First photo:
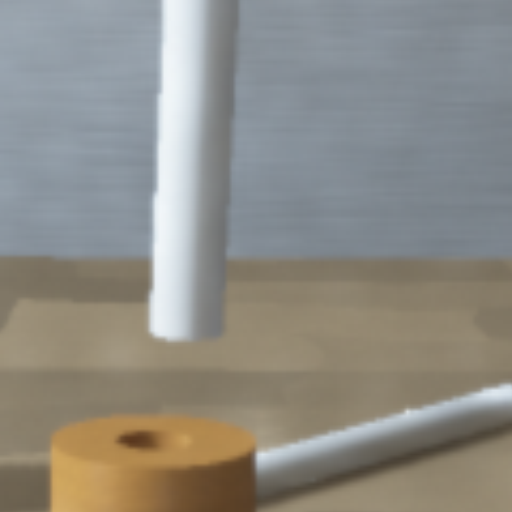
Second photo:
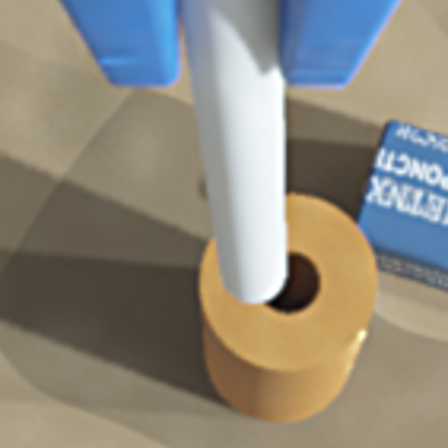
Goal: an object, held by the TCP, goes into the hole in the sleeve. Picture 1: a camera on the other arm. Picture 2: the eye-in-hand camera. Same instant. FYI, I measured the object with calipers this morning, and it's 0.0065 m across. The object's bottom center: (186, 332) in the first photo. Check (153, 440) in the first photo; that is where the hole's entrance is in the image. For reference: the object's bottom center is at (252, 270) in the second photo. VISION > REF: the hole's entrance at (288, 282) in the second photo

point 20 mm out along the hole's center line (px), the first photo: (154, 221)
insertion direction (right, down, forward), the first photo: [0.01, 0.98, 0.19]
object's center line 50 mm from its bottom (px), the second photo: (240, 136)
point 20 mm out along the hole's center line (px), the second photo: (294, 245)
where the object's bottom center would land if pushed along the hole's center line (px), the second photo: (251, 287)
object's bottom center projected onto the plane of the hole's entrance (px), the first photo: (186, 433)
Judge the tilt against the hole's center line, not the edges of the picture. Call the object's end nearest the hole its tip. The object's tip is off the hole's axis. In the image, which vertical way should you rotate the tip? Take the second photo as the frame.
Up
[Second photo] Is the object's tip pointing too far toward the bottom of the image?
Yes
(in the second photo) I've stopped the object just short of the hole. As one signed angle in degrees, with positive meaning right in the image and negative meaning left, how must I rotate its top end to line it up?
2°
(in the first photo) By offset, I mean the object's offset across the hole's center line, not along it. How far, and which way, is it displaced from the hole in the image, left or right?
3.0 mm right
